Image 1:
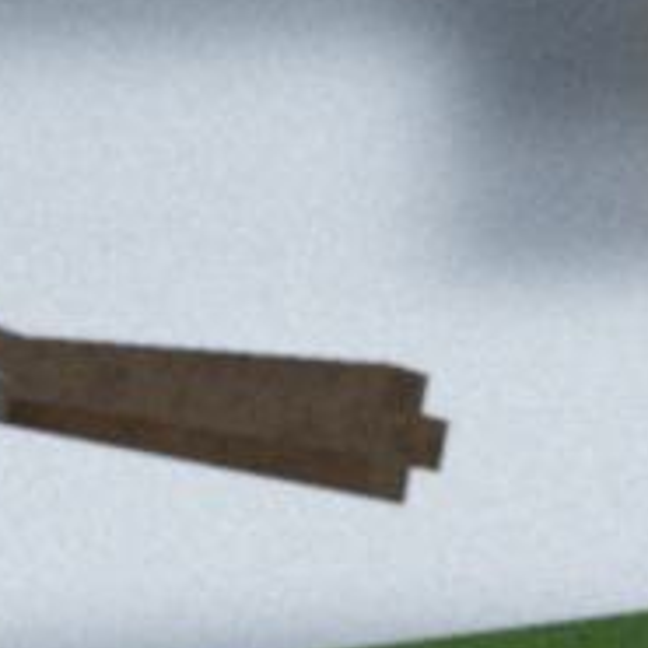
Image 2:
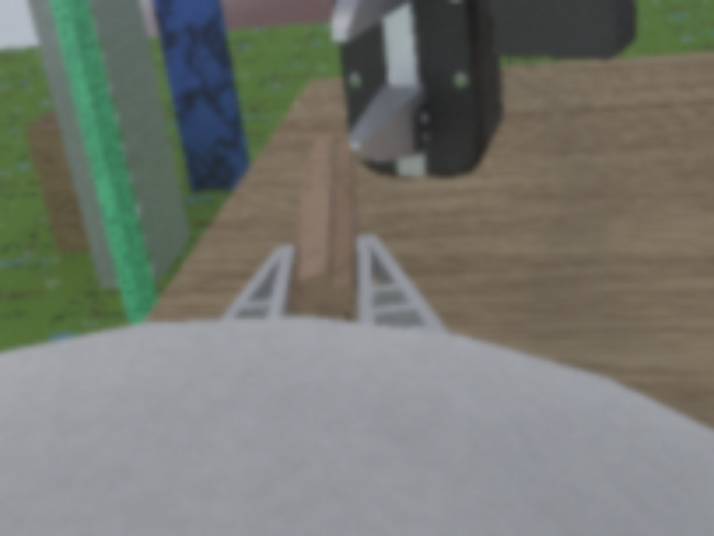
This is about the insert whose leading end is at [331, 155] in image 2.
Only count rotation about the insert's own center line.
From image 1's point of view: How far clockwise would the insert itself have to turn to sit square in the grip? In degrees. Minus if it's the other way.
-13.1
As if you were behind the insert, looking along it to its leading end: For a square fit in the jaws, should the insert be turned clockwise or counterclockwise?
clockwise
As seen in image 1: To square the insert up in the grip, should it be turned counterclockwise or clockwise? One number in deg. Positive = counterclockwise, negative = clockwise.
+13.1
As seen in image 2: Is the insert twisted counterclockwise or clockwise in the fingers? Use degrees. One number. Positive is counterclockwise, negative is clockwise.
+13.1
